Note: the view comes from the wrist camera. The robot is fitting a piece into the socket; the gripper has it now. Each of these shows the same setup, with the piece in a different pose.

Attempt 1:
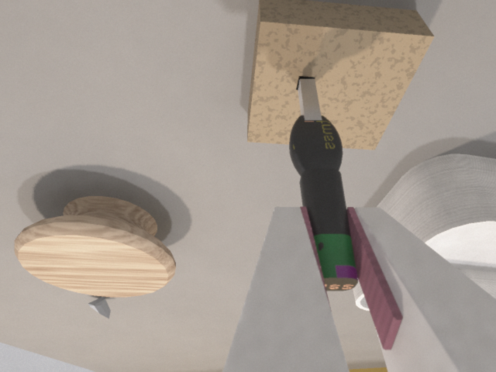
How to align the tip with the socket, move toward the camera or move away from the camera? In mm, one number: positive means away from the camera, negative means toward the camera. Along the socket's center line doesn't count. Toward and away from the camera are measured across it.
+1.4

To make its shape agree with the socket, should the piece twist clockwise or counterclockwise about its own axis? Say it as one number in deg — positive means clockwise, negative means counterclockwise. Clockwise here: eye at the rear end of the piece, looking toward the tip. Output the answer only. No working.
+4.8

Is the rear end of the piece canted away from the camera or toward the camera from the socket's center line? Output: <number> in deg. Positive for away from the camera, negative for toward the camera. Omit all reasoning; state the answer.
+2.8

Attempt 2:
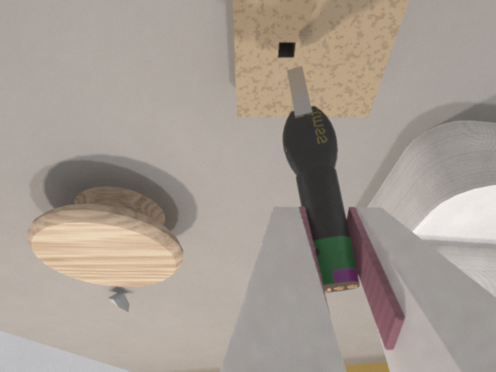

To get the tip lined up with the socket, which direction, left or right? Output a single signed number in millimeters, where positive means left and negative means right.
+1.9

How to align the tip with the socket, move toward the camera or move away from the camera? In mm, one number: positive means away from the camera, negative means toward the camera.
-2.1

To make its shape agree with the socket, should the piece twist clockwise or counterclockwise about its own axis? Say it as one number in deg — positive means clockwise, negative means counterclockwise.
+17.0

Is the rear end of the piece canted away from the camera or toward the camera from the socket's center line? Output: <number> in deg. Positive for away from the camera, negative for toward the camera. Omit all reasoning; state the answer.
+9.2

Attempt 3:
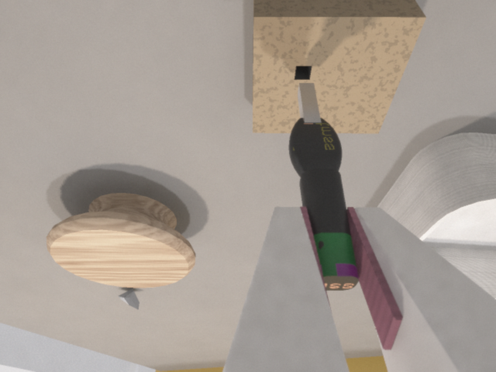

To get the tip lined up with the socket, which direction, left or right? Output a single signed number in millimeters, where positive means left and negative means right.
0.0

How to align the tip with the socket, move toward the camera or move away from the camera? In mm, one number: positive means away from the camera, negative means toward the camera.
0.0

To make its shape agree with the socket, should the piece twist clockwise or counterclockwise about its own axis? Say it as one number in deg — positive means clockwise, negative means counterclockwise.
0.0

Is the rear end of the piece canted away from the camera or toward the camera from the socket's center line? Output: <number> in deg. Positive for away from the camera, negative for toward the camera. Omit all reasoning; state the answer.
0.0
